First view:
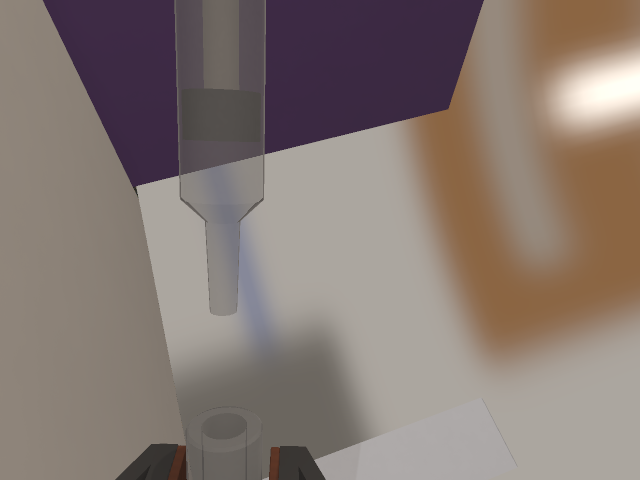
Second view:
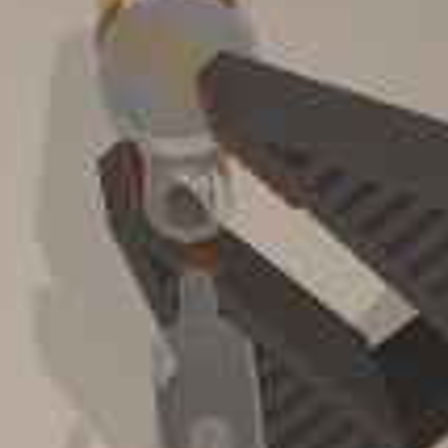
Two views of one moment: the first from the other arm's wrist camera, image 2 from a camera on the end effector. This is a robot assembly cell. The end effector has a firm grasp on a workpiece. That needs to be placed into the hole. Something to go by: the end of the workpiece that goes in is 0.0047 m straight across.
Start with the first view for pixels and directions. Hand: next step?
It's lined up and straight, so push it straight in.
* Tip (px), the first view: (223, 310)
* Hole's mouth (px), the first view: (224, 425)
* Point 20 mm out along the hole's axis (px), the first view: (223, 296)
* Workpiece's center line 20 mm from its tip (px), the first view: (222, 166)
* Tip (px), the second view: (195, 280)
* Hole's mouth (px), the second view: (189, 205)
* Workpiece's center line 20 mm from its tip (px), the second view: (204, 379)
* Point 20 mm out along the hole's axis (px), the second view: (196, 290)
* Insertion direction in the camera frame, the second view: [0.01, -0.51, 0.86]
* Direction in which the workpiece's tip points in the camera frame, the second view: [0.01, -0.51, 0.86]
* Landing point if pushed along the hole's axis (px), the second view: (189, 205)
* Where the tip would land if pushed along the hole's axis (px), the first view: (224, 425)
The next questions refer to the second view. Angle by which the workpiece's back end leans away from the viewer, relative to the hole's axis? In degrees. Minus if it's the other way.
0
